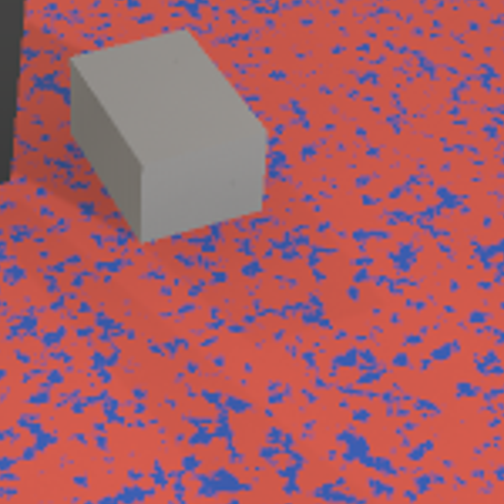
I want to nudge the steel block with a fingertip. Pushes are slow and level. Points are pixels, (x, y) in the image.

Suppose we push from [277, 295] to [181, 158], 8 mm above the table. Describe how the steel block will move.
It slides along with almost no turn.

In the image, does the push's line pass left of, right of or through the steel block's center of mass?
Through it

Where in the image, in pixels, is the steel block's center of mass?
[164, 132]

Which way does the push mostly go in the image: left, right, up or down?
up
